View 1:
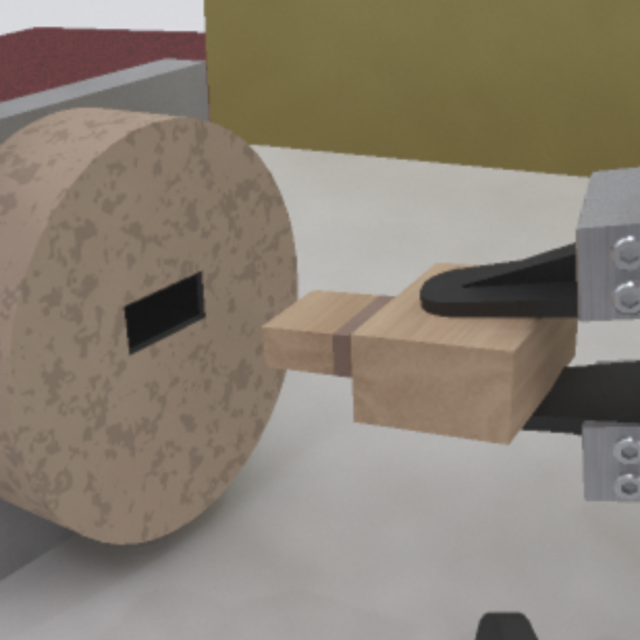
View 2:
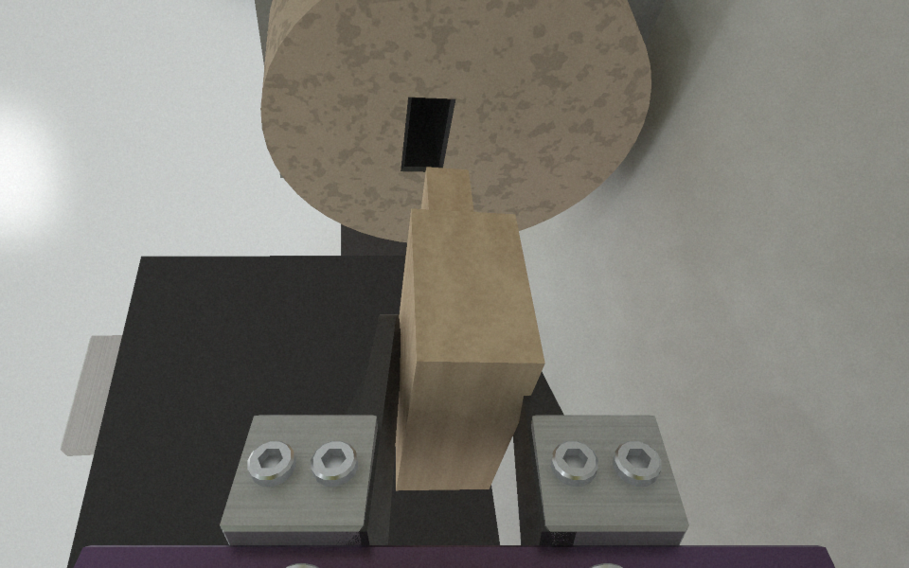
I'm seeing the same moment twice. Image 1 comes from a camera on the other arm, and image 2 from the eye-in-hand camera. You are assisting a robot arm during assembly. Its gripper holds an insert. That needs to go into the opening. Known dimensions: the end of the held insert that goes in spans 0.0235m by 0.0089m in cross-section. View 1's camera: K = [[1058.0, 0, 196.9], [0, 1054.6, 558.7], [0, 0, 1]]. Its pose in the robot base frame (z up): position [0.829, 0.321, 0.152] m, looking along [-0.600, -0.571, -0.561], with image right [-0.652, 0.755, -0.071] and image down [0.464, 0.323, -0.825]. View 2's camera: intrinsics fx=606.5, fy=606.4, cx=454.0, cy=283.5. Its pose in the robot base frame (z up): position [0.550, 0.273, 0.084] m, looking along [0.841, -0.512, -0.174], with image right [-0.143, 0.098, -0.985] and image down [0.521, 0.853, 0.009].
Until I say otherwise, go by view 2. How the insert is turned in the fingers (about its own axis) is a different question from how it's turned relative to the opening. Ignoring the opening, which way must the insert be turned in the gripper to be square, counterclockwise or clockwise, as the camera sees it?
It must be turned counterclockwise in the gripper.
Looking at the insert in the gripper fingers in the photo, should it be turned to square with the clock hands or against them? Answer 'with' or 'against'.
against
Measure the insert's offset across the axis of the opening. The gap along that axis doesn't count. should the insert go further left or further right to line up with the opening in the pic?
further left
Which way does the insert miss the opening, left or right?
right
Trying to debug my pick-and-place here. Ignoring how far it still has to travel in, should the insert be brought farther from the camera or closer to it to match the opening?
Farther
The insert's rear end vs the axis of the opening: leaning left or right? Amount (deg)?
Left, 1.1°
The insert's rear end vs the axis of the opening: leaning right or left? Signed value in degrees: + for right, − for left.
-1.1
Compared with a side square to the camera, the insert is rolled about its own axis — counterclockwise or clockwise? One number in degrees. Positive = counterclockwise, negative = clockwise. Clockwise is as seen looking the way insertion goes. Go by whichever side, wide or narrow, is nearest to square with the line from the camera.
-10.4
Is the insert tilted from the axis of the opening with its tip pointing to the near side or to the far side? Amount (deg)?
Far side, 9.8°
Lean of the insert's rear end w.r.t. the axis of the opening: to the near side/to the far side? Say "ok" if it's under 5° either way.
Near side
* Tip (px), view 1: (288, 327)
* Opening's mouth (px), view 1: (166, 312)
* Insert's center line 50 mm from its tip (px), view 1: (519, 351)
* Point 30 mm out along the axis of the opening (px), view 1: (271, 339)
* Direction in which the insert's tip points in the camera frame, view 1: [-0.85, -0.20, 0.49]
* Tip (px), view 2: (440, 208)
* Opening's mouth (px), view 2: (426, 137)
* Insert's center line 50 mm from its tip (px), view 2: (456, 407)
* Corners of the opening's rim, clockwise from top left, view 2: (411, 100), (451, 102), (439, 169), (404, 169)
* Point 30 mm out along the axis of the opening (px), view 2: (436, 231)
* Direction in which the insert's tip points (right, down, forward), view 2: [-0.07, -0.76, 0.65]
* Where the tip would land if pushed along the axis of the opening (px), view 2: (430, 116)
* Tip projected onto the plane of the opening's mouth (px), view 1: (187, 302)
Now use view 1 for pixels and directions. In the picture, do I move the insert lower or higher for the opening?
Move it lower in the picture.
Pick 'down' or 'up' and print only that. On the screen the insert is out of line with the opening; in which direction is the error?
up
